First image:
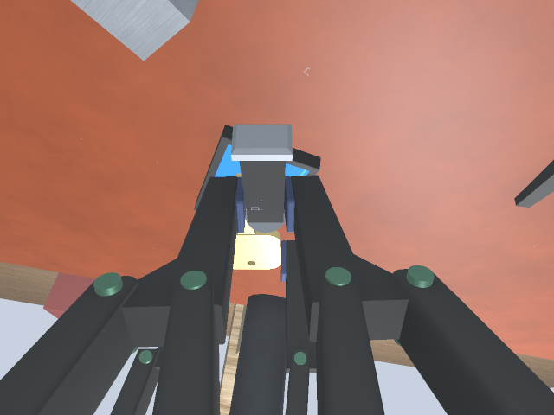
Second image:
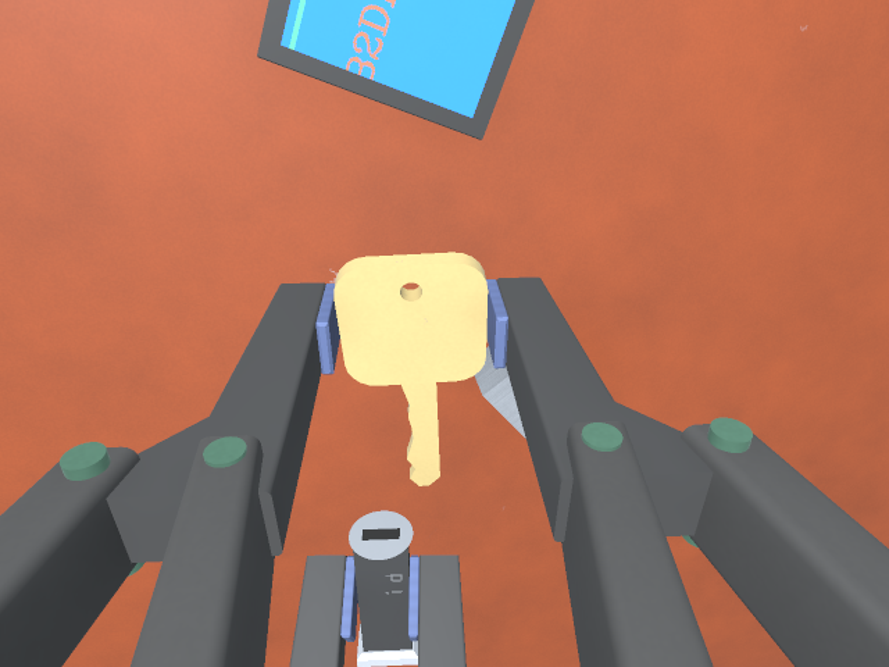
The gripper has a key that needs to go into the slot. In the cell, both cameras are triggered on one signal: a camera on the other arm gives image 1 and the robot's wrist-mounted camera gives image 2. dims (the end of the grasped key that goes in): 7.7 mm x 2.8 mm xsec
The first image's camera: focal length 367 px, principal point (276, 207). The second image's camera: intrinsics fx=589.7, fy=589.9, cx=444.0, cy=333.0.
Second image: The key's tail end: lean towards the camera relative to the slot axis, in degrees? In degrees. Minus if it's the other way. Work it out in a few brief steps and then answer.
Tip at (424, 481)
50 mm back along its center line: (412, 309)
If it were straight, that would be at (419, 286)
The difference has a component of 18.5 px nearer to the camera
At about 2.14 px/mm, that's 18.5 / 2.14 = 8.6 mm
Its tail end leans asin(8.6 / 50) = 10° that way, so its tip points further from the camera
Answer: 10
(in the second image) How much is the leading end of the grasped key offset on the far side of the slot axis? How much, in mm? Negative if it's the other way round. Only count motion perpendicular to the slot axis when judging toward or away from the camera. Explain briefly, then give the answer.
The second image: tip at (424, 481), slot at (381, 534)
The first image: tip at (239, 176), slot at (265, 214)
Let g be the gap along the axis, d the offset away from the second image's camera, and s the offset to the right in the second image
s ≈ 10.2 mm
In the second image it looks 10.8 mm out along the axis: 0.69 g + 0.72 d - 0.04 s = 10.8
In the first image it looks -13.9 mm out along the axis: 0.49 g - 0.87 d - 0.09 s = -13.9
Solving: g = 0.4 mm, d = 15.2 mm
Answer: 15.2
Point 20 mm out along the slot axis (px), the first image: (267, 239)
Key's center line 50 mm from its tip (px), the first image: (250, 253)
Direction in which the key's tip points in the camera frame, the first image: [-0.03, -0.64, -0.76]
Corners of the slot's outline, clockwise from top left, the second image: (362, 529), (399, 528), (399, 539), (361, 540)
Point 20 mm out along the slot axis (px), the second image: (375, 460)
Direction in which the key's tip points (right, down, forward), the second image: [0.02, 0.79, 0.61]
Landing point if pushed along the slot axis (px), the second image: (424, 482)
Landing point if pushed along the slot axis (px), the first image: (239, 175)
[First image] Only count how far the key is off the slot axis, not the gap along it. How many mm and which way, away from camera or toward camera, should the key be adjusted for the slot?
16.7 mm toward the camera.
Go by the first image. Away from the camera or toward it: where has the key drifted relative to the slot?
Away from it
